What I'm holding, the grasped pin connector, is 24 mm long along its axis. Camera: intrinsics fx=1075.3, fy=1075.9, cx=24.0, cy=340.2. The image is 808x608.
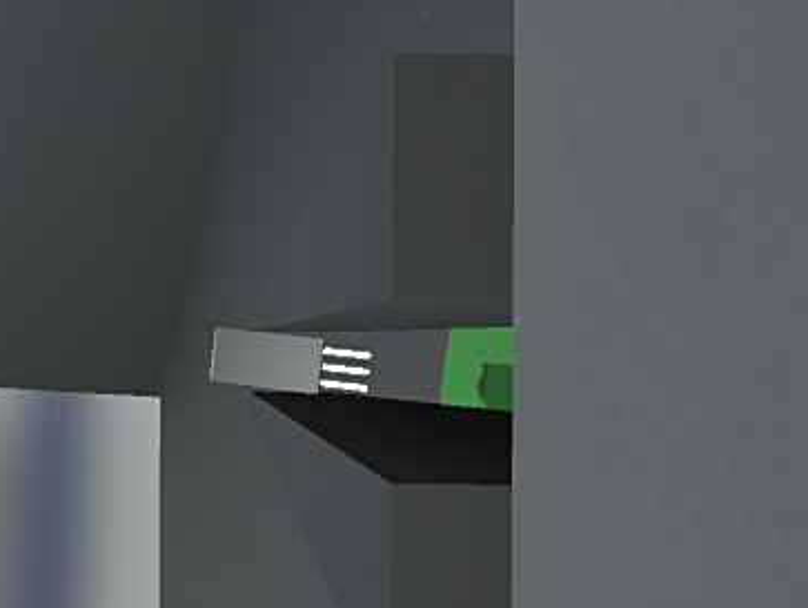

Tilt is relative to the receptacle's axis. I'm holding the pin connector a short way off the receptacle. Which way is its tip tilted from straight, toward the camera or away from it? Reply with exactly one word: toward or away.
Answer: toward

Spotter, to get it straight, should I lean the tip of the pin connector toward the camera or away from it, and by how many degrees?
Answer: Away from the camera, 11°

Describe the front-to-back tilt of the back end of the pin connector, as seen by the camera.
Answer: Leaning away from the camera

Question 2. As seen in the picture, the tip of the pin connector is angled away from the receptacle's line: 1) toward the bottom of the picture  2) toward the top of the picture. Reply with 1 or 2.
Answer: 1

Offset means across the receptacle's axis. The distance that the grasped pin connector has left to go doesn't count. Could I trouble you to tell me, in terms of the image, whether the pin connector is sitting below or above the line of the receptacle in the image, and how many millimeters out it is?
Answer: Above, 2 mm

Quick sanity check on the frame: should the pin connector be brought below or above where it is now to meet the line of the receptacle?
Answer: Below
